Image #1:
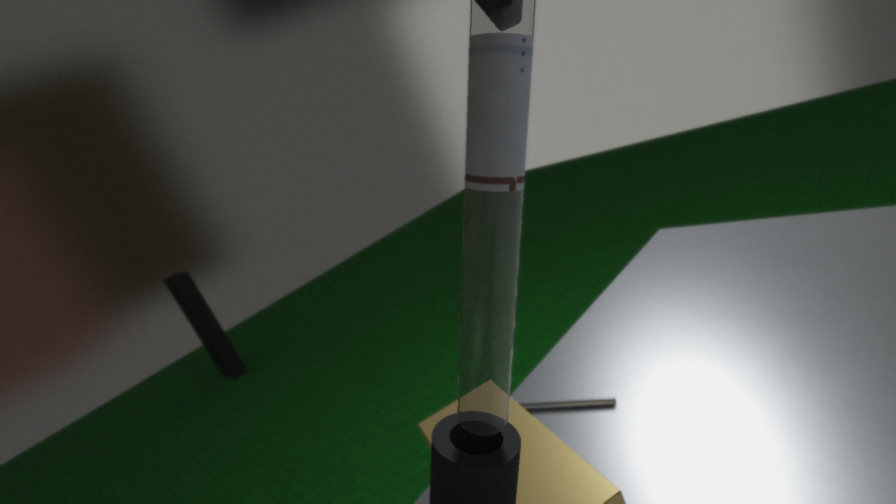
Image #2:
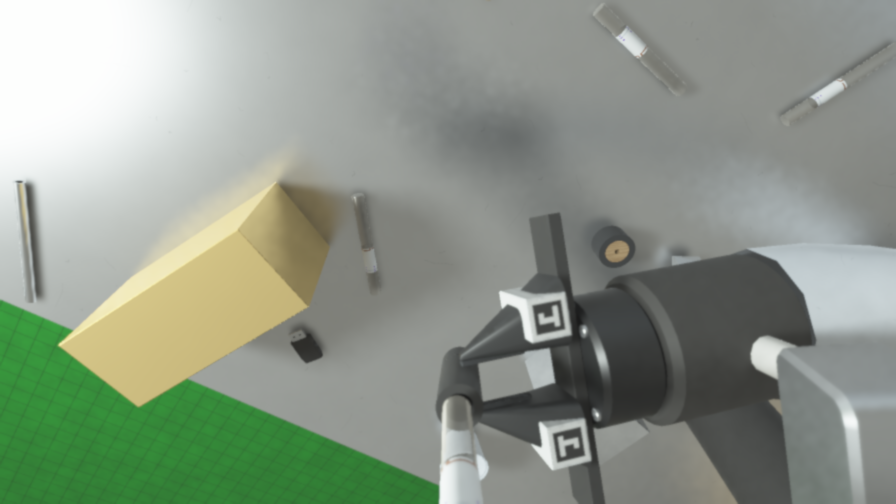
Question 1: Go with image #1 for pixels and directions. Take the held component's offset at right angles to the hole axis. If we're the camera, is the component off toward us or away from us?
away from us

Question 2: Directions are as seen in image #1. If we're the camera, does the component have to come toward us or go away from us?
toward us

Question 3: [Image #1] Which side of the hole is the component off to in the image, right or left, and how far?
Right, 1.0 mm

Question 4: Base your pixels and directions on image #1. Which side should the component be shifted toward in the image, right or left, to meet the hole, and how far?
Left, 1.0 mm

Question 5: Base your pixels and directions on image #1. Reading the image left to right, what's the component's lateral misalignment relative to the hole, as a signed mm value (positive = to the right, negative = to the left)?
+1.0 mm

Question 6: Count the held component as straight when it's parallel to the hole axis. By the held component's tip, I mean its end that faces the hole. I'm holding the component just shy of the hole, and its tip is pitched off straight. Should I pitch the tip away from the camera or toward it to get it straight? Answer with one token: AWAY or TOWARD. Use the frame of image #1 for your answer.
TOWARD

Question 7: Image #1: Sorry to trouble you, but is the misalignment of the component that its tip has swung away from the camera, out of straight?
Yes

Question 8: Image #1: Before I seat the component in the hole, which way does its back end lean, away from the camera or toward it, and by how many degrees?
Toward the camera, by 2 degrees.
